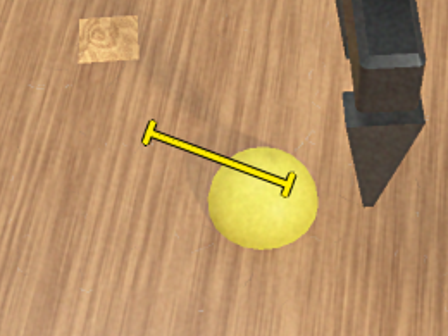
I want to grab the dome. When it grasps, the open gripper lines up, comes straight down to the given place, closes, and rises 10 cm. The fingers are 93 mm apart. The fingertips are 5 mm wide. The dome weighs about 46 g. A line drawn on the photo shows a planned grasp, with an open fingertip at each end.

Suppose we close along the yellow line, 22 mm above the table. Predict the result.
A finger hits the dome on the way in.
